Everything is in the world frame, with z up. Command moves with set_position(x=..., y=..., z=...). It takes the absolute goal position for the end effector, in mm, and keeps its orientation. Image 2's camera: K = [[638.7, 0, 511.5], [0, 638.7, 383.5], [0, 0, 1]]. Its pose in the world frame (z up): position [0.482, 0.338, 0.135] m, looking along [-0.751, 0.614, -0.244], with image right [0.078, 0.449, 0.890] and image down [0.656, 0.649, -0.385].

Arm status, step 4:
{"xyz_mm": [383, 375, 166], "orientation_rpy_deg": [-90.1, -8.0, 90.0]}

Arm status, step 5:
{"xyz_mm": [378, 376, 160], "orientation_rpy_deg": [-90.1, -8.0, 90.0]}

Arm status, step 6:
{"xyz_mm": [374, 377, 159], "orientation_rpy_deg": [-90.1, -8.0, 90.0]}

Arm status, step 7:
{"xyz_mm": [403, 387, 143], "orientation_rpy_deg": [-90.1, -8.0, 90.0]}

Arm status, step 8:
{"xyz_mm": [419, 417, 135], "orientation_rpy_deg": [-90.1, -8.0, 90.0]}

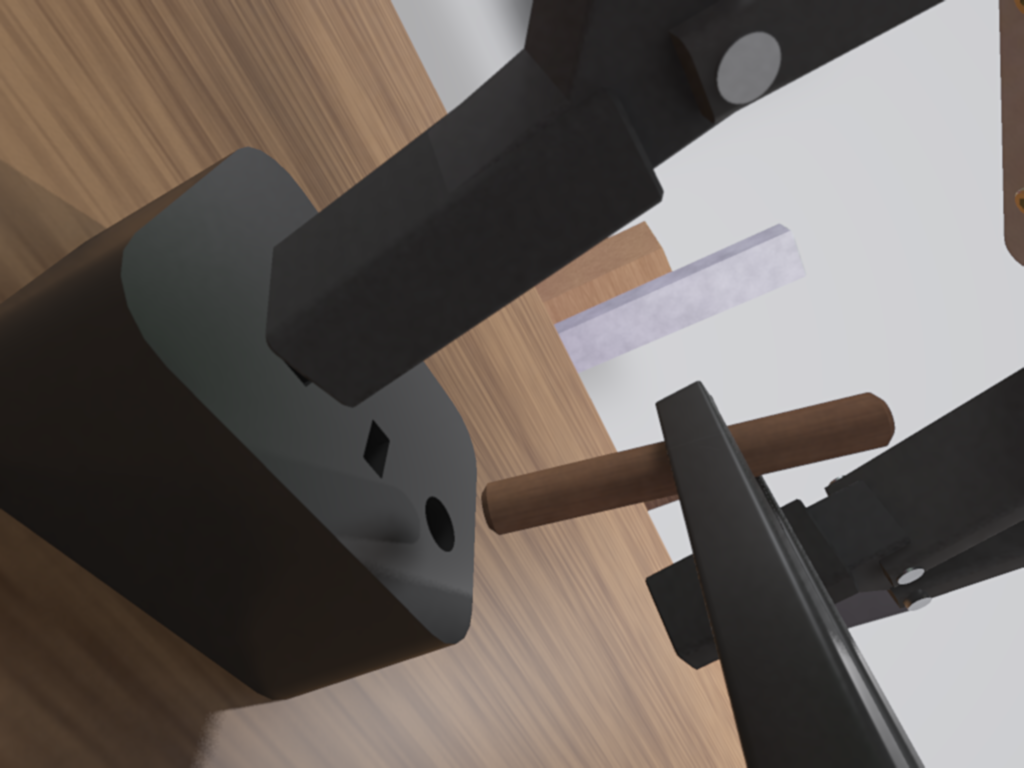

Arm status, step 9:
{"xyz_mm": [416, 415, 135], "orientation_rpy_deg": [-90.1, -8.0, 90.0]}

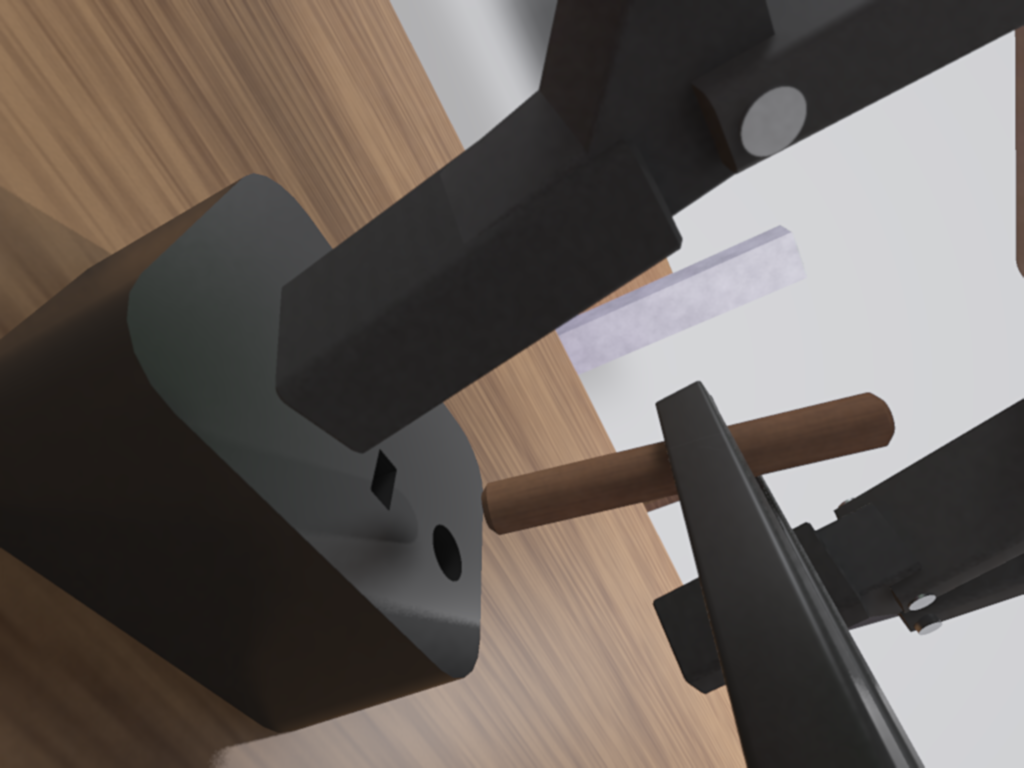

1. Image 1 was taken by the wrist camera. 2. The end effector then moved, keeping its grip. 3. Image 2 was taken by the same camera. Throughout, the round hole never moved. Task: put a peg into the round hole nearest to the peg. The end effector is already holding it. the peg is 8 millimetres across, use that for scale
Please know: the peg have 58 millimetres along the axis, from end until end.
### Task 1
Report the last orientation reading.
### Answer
[-90.1, -8.0, 90.0]
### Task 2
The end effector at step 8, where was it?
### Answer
[419, 417, 135]
